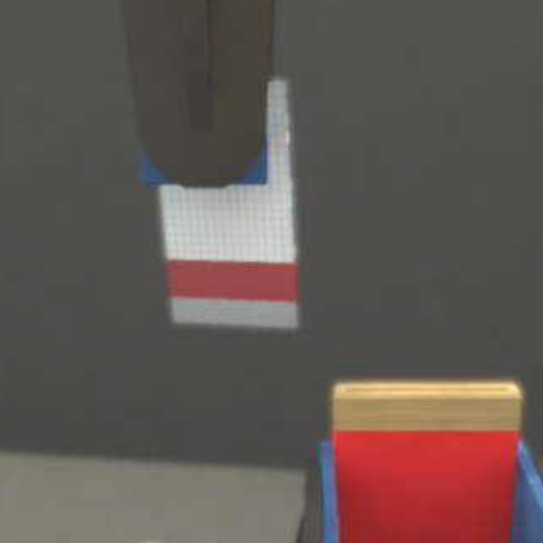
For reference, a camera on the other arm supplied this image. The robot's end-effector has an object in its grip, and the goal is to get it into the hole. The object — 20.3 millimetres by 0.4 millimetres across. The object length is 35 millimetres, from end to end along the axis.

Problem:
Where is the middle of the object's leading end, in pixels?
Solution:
x=234, y=324

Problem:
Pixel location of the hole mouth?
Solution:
x=427, y=388

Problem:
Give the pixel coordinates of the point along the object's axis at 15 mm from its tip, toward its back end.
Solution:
x=227, y=227

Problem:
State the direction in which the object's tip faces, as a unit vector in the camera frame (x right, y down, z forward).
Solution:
[0.04, 0.93, 0.37]

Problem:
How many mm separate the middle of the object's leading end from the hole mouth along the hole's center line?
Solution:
1.7 mm

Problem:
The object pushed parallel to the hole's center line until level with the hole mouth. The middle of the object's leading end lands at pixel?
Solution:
x=234, y=334

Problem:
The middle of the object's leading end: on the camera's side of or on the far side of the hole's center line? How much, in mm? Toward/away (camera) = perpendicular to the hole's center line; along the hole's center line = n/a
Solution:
23.2 mm to the far side

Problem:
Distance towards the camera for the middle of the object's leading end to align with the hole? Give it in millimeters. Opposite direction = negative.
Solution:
23.2

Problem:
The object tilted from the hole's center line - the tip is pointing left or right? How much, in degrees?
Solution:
3° right

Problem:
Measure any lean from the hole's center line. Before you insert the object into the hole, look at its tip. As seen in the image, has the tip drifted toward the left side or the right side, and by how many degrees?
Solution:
The right side, 3 degrees

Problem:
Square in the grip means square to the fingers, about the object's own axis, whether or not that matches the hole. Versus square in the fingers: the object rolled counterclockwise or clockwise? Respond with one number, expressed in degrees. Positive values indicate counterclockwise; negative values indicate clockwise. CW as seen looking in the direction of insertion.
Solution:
-17

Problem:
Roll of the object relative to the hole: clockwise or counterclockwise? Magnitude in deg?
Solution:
17° clockwise

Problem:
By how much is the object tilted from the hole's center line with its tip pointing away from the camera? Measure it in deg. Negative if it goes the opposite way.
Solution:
1

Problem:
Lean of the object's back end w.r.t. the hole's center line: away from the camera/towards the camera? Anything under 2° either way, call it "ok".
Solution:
ok

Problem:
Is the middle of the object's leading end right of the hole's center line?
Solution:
No
